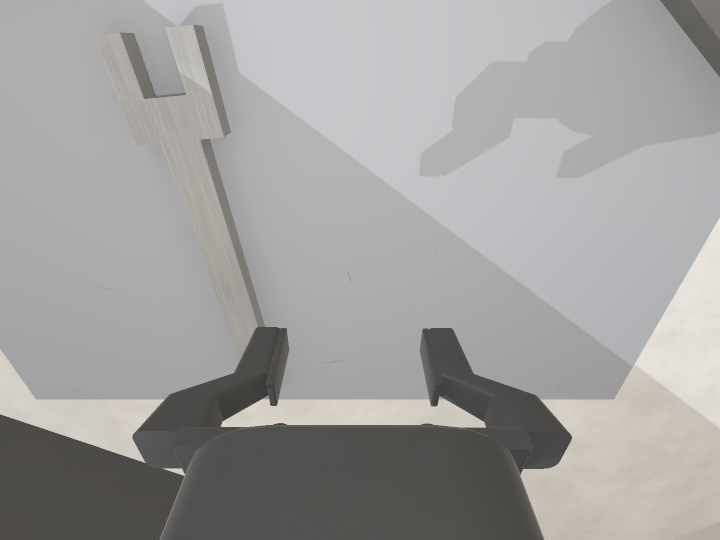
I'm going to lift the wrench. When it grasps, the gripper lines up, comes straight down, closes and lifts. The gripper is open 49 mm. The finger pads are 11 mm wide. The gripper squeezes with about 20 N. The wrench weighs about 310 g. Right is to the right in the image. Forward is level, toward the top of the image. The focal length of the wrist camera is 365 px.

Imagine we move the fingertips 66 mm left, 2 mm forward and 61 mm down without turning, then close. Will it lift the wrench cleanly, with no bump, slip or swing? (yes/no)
yes
